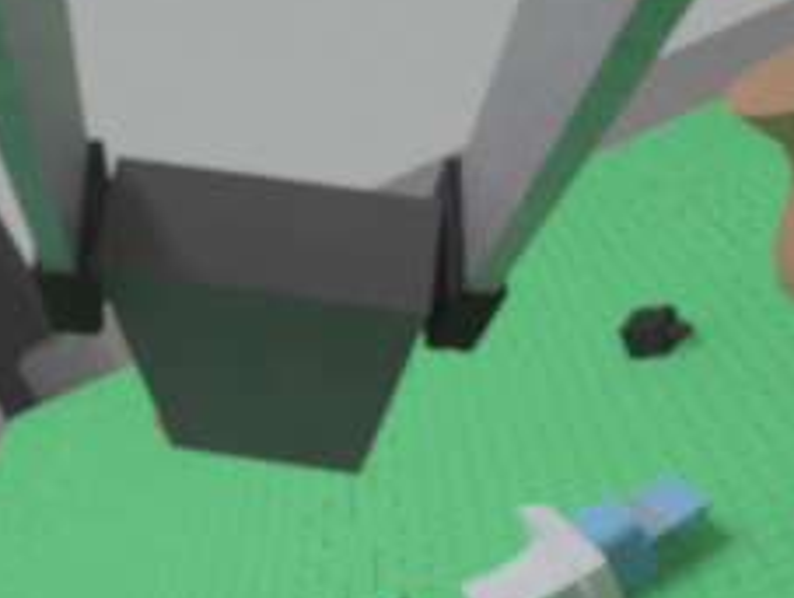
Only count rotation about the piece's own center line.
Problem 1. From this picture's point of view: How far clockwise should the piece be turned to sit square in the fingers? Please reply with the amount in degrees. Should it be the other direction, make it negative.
-7
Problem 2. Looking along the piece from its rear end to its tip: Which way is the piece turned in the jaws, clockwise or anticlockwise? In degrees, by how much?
clockwise, 7°
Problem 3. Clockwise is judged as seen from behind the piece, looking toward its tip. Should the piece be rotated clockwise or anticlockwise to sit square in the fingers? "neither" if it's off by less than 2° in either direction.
anticlockwise
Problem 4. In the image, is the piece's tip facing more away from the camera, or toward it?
away
